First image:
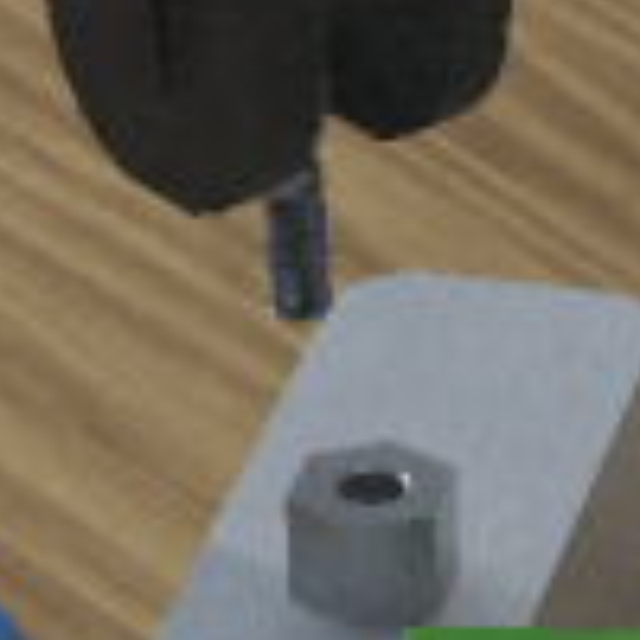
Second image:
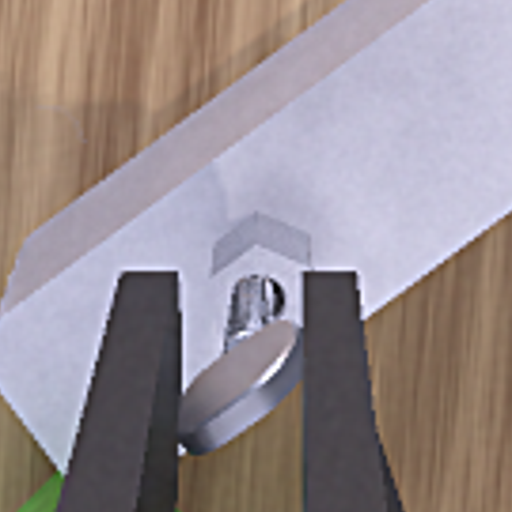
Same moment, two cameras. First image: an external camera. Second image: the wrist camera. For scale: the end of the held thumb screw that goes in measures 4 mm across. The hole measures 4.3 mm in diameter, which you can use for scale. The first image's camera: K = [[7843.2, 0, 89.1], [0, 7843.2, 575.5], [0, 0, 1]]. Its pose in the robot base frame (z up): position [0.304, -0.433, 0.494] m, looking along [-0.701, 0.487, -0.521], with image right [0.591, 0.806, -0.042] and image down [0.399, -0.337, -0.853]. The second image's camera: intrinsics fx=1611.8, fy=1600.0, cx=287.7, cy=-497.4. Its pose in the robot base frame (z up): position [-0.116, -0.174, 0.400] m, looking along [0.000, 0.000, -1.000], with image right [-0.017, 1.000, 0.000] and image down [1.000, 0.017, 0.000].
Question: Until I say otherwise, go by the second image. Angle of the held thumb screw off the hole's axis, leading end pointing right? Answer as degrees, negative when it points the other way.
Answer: 3

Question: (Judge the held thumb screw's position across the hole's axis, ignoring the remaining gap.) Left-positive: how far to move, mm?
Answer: -0.9 mm

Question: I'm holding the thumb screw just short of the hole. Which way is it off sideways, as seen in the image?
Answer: Left.

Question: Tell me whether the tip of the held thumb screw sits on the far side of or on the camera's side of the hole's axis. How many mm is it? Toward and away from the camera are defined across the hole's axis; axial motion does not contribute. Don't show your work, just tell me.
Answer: camera's side, 5.9 mm

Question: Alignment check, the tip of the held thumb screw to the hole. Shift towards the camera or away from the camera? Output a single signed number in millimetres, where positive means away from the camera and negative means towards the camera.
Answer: 5.9
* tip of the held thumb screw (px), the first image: (300, 308)
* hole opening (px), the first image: (371, 484)
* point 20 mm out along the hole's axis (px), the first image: (364, 207)
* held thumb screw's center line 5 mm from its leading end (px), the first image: (296, 240)
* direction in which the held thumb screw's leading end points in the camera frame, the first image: [0.07, 0.83, 0.56]
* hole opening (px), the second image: (262, 300)
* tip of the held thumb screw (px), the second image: (253, 294)
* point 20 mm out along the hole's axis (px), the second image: (259, 414)
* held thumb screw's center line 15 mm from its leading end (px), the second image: (240, 385)
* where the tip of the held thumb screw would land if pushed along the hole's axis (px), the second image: (256, 241)
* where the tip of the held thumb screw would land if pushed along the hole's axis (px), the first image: (305, 452)

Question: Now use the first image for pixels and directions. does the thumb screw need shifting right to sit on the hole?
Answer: yes

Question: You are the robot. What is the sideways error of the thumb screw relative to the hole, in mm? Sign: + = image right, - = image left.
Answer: -4.2 mm
